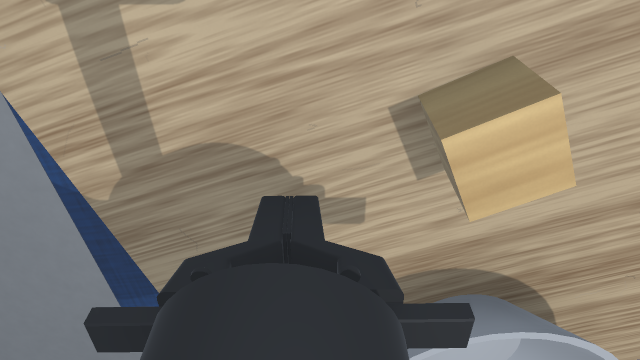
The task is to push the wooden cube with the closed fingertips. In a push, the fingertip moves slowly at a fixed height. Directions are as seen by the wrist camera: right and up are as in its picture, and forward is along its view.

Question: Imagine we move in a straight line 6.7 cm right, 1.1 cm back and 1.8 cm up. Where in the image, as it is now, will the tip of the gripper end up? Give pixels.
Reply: [490, 161]

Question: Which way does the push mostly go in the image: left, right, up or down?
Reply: right

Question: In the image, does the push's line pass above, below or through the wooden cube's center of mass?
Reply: Below it

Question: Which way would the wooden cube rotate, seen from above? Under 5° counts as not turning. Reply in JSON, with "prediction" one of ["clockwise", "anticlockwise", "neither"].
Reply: {"prediction": "anticlockwise"}

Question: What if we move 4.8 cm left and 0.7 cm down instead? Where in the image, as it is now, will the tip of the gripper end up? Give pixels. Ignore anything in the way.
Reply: [156, 232]
